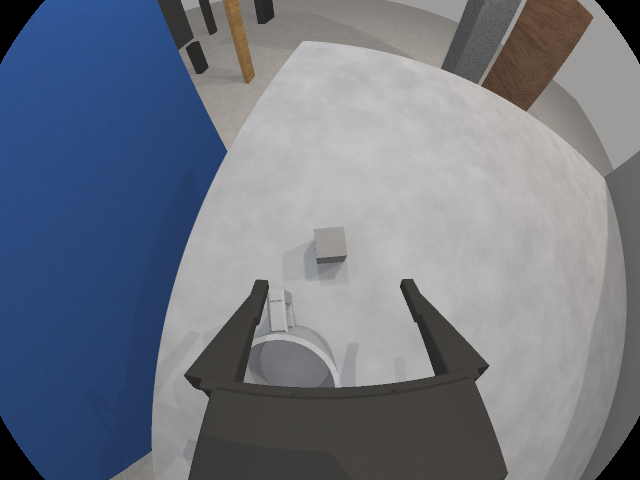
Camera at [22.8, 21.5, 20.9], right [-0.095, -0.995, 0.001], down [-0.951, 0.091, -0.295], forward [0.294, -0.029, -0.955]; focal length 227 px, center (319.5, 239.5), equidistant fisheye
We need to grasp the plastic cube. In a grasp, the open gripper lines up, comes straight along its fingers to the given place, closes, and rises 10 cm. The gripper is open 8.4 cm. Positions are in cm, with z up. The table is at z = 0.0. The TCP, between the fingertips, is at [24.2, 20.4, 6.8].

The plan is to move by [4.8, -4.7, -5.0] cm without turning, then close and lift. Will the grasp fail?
Yes
